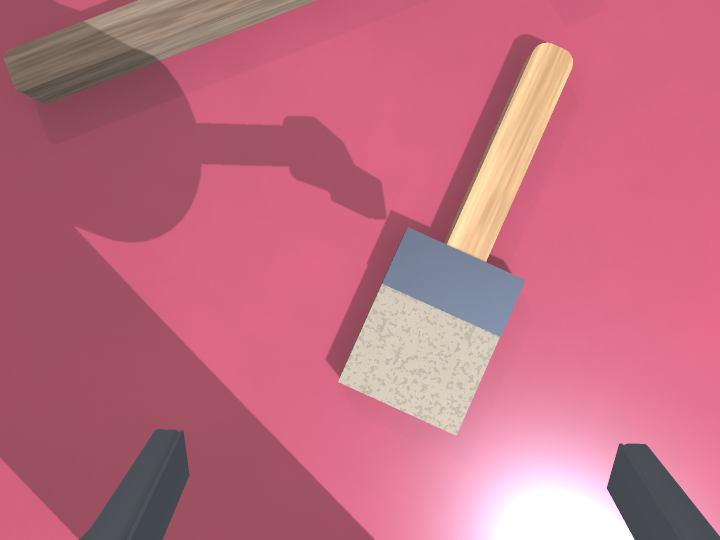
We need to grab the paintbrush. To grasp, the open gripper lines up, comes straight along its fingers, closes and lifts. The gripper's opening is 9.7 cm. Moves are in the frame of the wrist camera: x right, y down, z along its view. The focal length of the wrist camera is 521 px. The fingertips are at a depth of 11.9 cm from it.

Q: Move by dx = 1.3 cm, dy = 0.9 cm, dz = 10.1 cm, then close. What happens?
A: It slips out of the fingers as they lift.
